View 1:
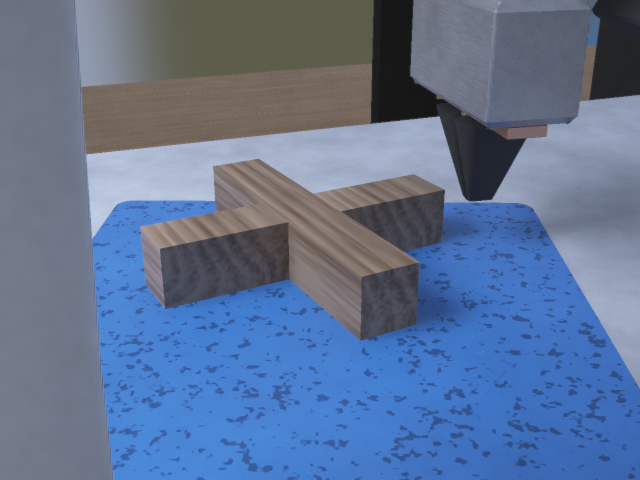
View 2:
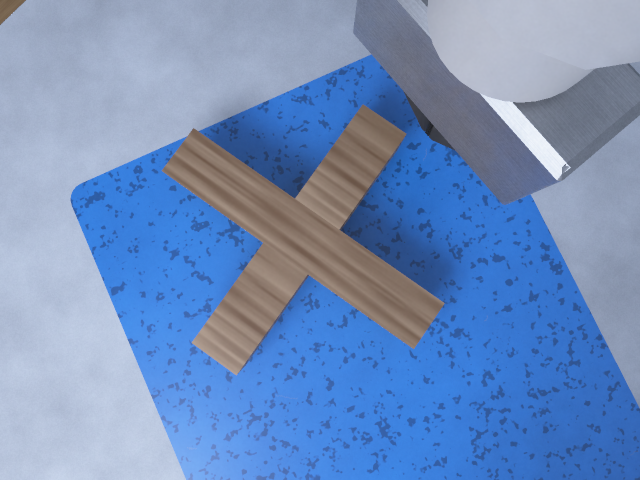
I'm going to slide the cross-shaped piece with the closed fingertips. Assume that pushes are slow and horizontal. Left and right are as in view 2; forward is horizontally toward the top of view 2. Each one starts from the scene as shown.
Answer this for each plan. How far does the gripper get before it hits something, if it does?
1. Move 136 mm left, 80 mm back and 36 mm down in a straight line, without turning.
About 9 mm
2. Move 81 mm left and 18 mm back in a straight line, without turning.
About 10 mm
